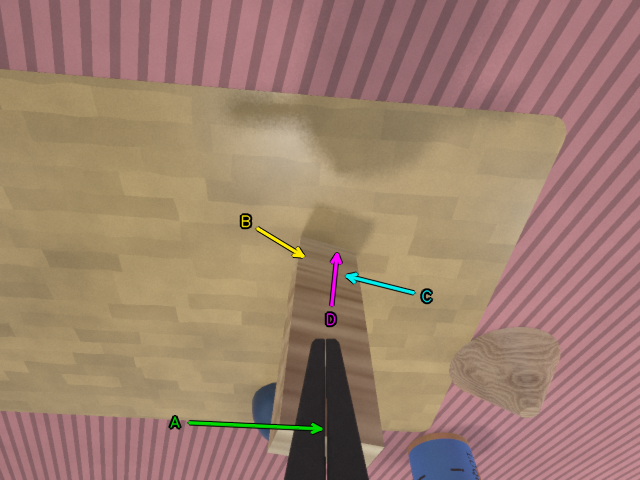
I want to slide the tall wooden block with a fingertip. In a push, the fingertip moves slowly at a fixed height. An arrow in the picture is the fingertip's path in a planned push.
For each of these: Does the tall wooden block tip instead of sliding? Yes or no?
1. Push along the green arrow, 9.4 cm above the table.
Yes
